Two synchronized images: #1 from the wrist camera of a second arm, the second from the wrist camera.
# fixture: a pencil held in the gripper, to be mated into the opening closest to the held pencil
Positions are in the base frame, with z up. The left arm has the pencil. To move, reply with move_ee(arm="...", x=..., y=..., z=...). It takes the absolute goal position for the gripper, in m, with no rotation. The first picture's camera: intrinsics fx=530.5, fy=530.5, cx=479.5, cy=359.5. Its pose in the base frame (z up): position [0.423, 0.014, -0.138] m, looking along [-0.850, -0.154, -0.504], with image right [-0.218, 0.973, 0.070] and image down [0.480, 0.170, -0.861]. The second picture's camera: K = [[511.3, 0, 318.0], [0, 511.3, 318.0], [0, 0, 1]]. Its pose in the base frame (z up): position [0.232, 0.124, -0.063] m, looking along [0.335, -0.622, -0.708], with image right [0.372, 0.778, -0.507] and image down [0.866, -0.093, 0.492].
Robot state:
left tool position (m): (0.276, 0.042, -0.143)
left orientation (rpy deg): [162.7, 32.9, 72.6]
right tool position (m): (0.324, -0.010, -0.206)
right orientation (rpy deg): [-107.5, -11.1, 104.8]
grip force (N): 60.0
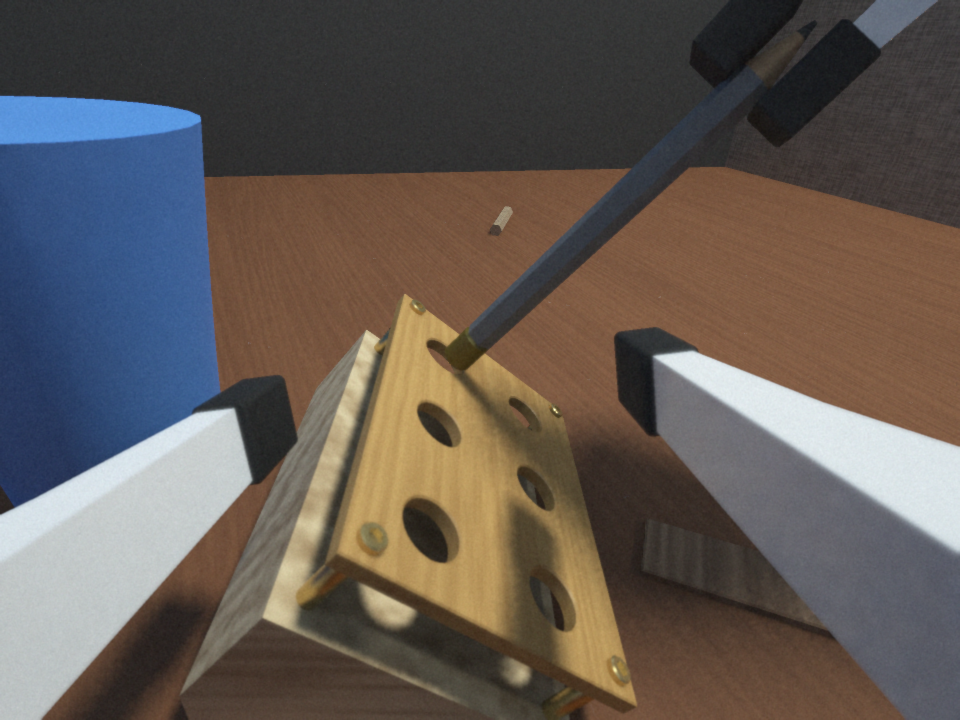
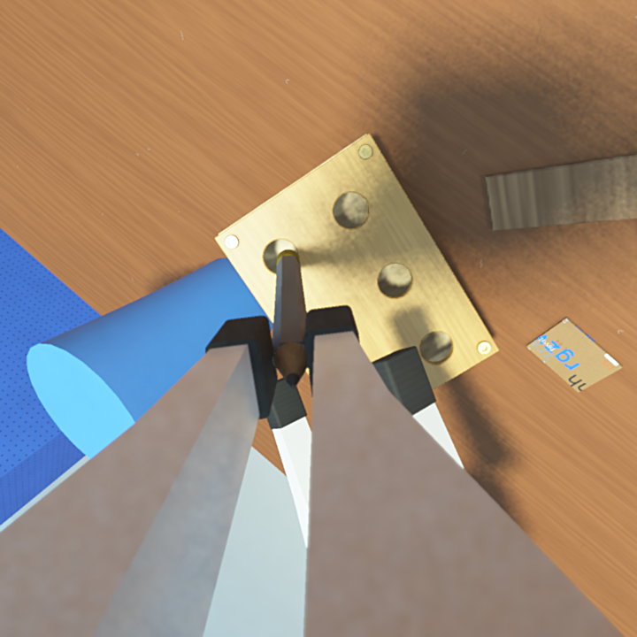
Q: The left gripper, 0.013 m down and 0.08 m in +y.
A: move_ee(arm="left", x=0.276, y=0.122, z=-0.156)

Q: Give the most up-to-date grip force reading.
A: 60.0 N

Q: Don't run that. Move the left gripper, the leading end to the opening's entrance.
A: move_ee(arm="left", x=0.274, y=0.038, z=-0.143)
